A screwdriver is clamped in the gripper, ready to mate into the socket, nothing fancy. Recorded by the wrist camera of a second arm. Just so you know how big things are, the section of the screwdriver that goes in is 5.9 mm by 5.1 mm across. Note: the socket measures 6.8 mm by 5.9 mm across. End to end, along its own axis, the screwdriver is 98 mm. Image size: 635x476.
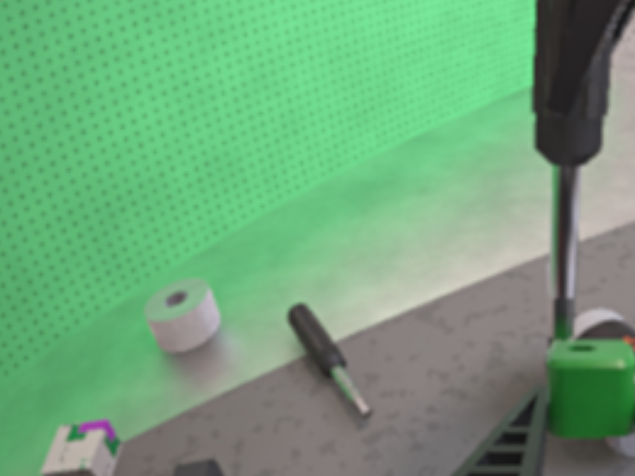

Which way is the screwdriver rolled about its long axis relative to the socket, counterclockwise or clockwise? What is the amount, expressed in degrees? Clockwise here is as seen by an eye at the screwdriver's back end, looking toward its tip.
Can't tell exactly from this view: probably between 39° clockwise and 3° counterclockwise. A closer look or another angle would help.

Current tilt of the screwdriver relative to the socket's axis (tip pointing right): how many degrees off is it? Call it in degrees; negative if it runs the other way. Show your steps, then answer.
Tip at (560, 336)
50 mm back along its center line: (570, 102)
If it were straight, that would be at (557, 103)
The difference has a component of 13.2 px right
At about 5.0 px/mm, that's 13.2 / 5.0 = 2.6 mm
Its back end leans asin(2.6 / 50) = 3° that way, so its tip points left
Answer: -3

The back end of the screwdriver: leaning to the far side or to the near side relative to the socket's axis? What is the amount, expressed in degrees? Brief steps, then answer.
If it were straight, the screwdriver would be seen about 78° from end-on
It's seen about 66° from end-on
Its back end leans 78 - 66 = 12° to the near side, so its tip points to the far side
Answer: 12° to the near side

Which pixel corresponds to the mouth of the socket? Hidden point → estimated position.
(581, 348)

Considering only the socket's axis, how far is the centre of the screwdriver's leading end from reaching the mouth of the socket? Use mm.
2.1 mm

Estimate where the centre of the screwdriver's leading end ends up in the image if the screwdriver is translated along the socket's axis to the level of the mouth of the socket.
(560, 346)

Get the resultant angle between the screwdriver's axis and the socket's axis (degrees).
12
